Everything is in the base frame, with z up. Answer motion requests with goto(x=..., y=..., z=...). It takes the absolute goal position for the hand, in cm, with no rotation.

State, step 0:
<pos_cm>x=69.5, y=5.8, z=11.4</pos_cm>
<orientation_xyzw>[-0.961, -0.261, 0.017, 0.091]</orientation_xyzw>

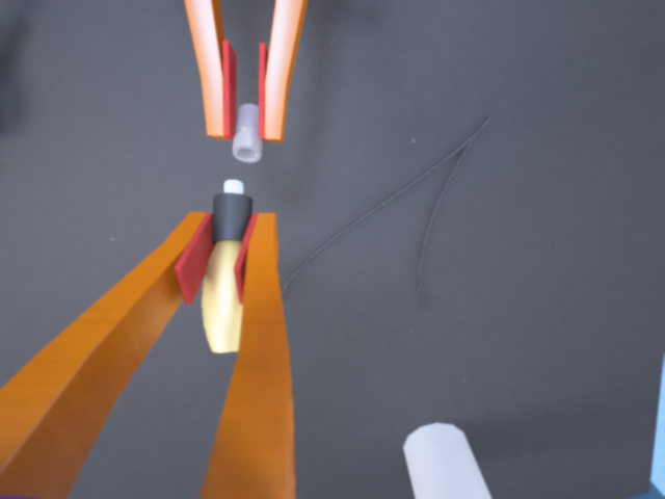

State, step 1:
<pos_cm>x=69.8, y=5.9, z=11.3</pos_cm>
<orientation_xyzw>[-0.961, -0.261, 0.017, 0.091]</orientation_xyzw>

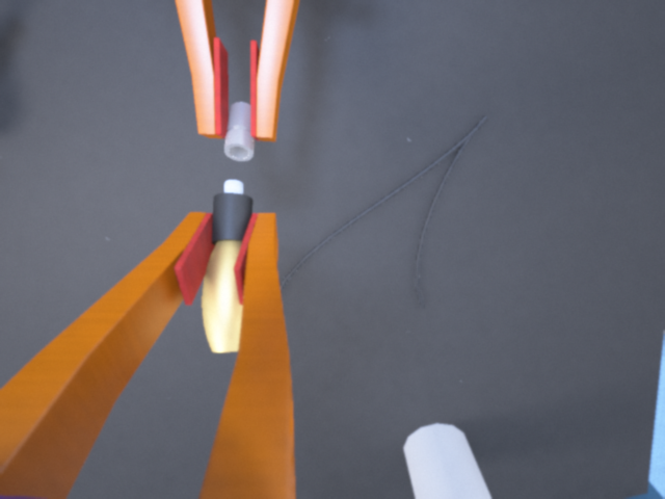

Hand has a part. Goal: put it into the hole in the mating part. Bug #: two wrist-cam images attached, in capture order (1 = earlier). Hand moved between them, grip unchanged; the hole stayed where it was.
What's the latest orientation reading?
[-0.961, -0.261, 0.017, 0.091]
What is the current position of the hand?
x=69.8, y=5.9, z=11.3
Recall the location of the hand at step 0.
x=69.5, y=5.8, z=11.4
